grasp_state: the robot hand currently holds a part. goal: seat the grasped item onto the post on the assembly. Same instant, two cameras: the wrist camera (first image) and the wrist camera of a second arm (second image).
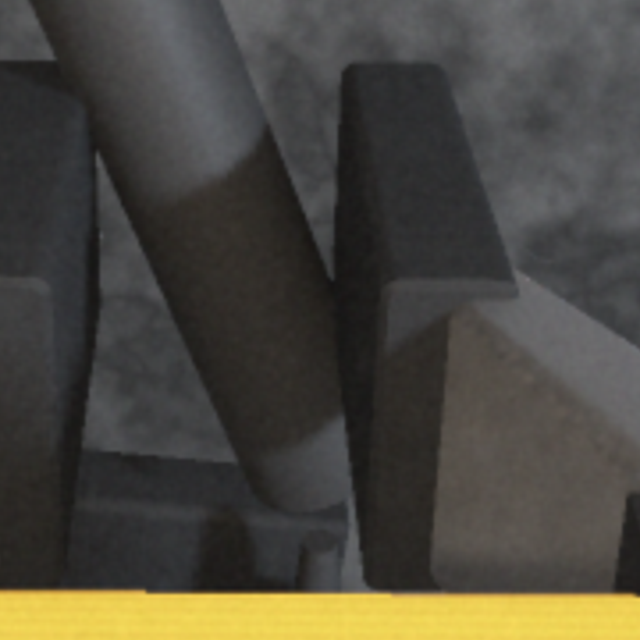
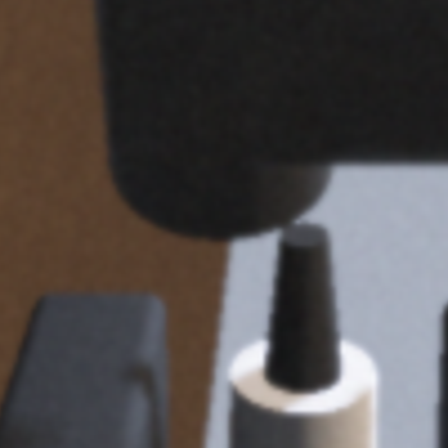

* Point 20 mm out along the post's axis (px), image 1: [328, 347]
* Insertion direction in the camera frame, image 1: [-0.01, 0.91, 0.41]
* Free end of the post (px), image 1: [319, 540]
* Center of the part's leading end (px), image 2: [221, 159]
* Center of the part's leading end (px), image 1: [320, 458]
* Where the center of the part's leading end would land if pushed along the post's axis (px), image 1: [318, 502]
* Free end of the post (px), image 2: [304, 234]
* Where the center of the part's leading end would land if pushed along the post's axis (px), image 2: [222, 232]

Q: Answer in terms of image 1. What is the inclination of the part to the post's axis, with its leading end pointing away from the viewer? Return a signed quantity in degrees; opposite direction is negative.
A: 3

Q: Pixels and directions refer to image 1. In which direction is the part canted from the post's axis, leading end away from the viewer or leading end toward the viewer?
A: Away

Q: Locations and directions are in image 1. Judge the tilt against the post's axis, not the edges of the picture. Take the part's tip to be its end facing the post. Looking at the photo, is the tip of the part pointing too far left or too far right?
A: It's pointing too far right.

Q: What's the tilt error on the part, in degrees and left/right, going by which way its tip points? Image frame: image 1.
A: 20° right

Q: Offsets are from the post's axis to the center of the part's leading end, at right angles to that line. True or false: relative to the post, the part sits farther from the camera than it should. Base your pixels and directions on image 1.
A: True

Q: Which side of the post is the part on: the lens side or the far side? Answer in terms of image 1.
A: the far side
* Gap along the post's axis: 4.9 mm
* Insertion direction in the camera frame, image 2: [0.00, 0.86, 0.50]
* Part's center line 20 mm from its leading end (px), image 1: [243, 278]
